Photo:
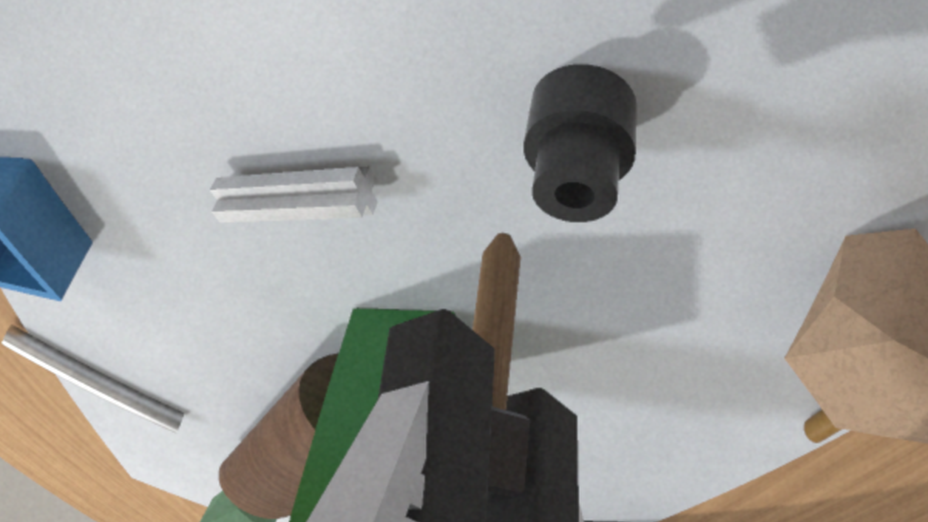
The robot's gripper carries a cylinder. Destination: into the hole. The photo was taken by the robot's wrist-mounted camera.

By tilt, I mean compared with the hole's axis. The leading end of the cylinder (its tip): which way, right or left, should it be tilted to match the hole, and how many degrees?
Right, 3°

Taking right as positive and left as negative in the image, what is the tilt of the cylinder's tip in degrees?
-3°

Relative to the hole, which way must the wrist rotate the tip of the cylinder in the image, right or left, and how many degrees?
Right, 3 degrees

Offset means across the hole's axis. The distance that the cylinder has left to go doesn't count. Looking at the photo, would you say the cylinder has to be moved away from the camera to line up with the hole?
Yes

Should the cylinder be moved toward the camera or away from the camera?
away from the camera

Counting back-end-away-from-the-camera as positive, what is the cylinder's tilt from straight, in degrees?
5 degrees

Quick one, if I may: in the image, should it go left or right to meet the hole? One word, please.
right

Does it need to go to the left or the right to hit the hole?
right
